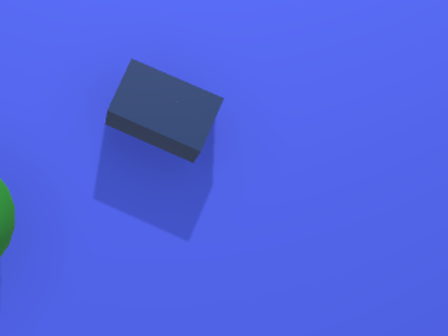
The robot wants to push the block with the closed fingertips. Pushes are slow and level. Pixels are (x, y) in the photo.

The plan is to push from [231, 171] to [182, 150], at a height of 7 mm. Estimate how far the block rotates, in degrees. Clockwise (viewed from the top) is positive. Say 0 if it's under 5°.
15
